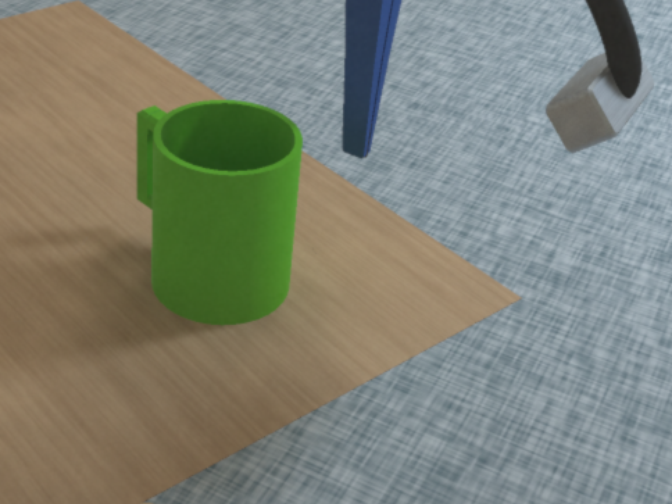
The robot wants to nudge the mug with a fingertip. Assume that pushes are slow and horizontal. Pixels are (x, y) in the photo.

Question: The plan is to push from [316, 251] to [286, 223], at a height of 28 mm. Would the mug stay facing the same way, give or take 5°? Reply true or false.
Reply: false
